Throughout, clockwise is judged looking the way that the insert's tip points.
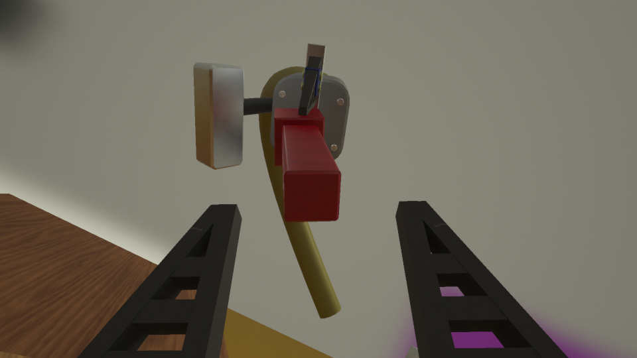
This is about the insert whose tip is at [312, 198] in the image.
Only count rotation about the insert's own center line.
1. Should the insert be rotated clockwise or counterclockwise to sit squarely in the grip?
Counterclockwise
